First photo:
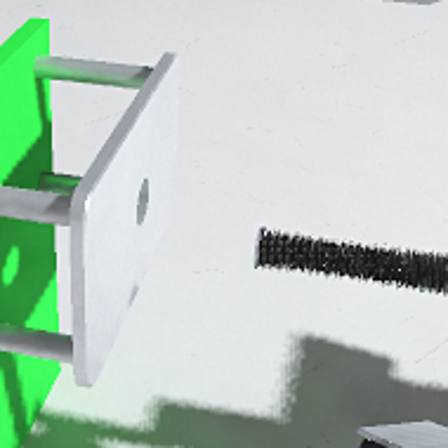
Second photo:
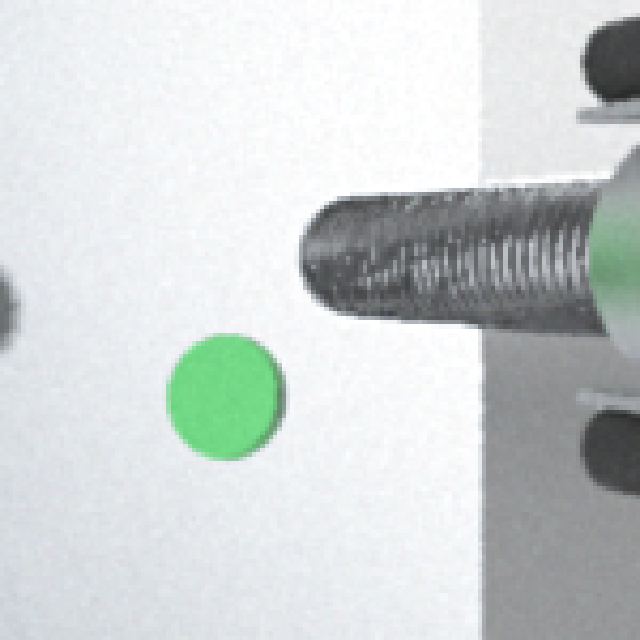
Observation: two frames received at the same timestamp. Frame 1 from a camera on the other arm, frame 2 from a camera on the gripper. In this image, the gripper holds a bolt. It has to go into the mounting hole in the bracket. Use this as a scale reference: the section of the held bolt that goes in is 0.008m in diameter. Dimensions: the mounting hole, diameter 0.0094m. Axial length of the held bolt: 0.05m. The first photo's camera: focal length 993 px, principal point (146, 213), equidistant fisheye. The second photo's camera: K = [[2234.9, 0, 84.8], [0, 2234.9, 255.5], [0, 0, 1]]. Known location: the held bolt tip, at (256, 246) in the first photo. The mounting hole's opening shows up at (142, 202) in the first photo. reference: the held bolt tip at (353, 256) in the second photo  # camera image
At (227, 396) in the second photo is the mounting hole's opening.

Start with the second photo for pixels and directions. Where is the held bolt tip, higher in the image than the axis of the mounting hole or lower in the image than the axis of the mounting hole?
higher
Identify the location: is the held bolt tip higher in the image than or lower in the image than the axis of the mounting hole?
higher
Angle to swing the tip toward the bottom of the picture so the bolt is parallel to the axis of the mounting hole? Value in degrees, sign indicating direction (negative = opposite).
0
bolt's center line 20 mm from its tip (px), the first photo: (368, 263)
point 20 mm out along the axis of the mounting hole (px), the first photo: (246, 217)
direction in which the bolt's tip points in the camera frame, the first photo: [-0.97, -0.14, 0.20]
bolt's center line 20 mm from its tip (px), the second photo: (492, 256)
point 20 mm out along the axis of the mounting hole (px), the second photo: (327, 416)
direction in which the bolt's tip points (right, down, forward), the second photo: [-0.26, 0.00, 0.97]
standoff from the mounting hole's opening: 23.5 mm
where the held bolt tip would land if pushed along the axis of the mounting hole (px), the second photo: (232, 256)
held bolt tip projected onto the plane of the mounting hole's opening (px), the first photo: (128, 227)
